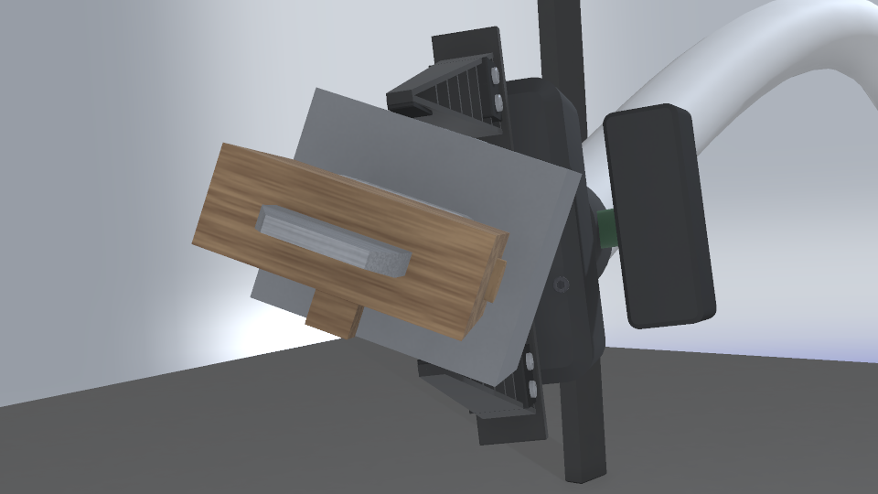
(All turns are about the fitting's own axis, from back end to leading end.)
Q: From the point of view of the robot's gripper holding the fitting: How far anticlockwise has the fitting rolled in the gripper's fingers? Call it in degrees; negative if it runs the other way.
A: 26
